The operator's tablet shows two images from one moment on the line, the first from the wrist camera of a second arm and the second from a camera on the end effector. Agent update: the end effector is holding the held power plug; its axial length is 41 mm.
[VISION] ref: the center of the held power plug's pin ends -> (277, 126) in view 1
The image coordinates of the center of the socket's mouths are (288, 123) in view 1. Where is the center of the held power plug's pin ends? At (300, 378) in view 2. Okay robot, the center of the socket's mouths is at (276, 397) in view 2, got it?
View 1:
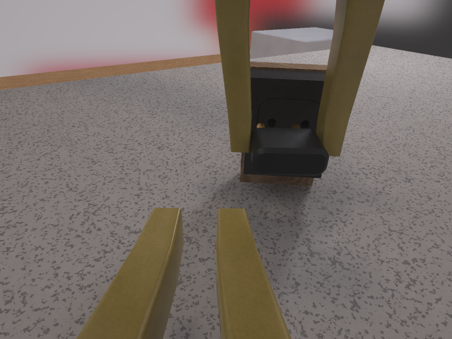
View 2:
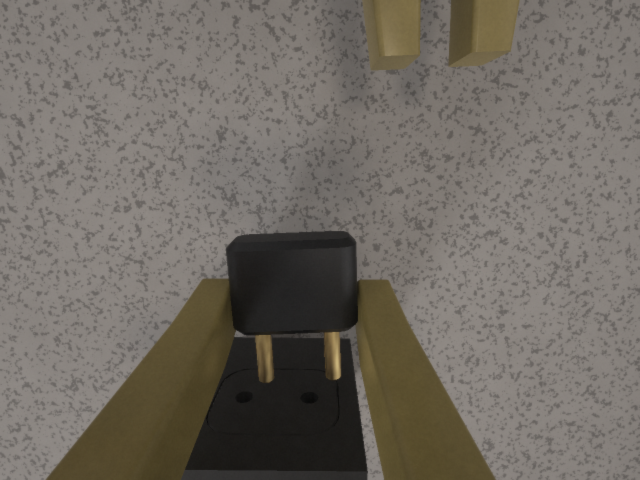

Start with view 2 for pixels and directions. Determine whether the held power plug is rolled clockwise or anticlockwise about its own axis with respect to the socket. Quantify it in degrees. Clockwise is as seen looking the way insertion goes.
1° anticlockwise
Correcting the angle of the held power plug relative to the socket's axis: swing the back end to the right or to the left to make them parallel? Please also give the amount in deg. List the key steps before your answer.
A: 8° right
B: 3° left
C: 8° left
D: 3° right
Tip at (300, 378)
30 mm back along its center line: (294, 278)
If it were straight, that would be at (299, 278)
The difference has a component of 5.6 px to the left
At about 3.75 px/mm, that's 5.6 / 3.75 = 1.5 mm
Its back end leans asin(1.5 / 30) = 3° that way, so its tip points to the right
Final answer: D
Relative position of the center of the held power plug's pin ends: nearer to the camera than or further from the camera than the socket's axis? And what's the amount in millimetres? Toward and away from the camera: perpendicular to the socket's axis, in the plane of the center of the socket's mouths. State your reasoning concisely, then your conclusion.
View 2: tip at (300, 378), socket at (276, 397)
View 1: tip at (277, 126), socket at (288, 123)
Let g be the gap along the axis, d the offset away from view 2's camera, and s the offset to the right in view 2
s ≈ 6.7 mm
In view 2 it looks 4.5 mm out along the axis: 0.8 g + 0.59 d - 0.02 s = 4.5
In view 1 it looks -0.4 mm out along the axis: 0.4 g + 0.88 d - 0.27 s = -0.4
Solving: g = 6.9 mm, d = -1.6 mm
Final answer: 1.6 mm nearer
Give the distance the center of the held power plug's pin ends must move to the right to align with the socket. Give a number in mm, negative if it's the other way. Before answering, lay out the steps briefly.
Tip at (300, 378), socket at (276, 397)
Gap along the axis ≈ 6.8 mm
Pushed straight in, it lands at (300, 399)
Its miss has a component of 23.3 px to the right
Scale that way ≈ 3.47 px/mm
Offset = 23.3 / 3.47 = 6.7 mm
Final answer: -6.7
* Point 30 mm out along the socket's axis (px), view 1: (295, 147)
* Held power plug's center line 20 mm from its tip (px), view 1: (283, 142)
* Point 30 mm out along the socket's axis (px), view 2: (274, 300)
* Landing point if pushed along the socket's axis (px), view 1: (276, 121)
